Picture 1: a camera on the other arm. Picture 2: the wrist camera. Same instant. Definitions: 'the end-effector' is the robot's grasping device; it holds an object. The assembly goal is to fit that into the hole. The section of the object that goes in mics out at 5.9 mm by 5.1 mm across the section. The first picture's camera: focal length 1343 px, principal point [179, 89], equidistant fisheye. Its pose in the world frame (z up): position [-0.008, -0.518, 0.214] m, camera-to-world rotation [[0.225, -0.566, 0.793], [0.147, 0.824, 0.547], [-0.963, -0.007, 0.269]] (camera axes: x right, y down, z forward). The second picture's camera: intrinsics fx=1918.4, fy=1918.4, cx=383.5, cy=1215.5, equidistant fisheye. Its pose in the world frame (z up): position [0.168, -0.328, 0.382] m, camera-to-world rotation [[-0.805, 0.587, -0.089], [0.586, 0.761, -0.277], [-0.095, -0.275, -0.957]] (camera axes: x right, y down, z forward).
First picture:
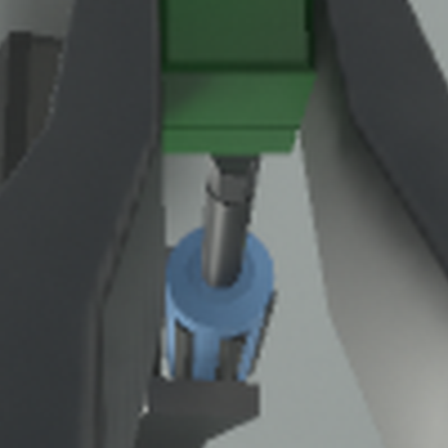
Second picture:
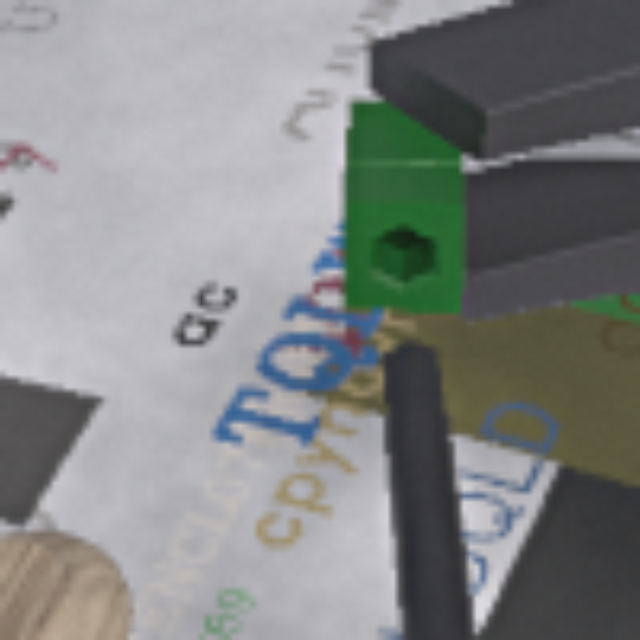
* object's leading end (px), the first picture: [235, 153]
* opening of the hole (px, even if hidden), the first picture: [225, 97]
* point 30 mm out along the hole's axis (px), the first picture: [215, 177]
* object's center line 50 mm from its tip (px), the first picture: [220, 271]
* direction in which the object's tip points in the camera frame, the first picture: [0.00, -0.39, -0.92]
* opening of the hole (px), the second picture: [402, 258]
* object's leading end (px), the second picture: [410, 362]
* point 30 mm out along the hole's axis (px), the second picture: [399, 431]
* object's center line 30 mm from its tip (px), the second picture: [431, 568]
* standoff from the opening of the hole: 16.4 mm
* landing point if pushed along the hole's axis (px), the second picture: [411, 272]
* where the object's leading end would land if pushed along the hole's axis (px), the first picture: [243, 105]
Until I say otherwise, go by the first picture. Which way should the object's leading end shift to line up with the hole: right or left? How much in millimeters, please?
left, 1.8 mm
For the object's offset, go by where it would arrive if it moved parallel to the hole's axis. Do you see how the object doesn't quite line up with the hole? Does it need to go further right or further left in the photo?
It needs to go further left.
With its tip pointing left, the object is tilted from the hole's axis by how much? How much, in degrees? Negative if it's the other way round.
0.8
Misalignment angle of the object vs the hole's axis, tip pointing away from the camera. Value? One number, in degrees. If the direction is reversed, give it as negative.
3.7
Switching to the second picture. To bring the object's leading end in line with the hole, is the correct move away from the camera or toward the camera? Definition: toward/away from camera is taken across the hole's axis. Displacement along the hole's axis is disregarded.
toward
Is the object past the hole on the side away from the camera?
Yes
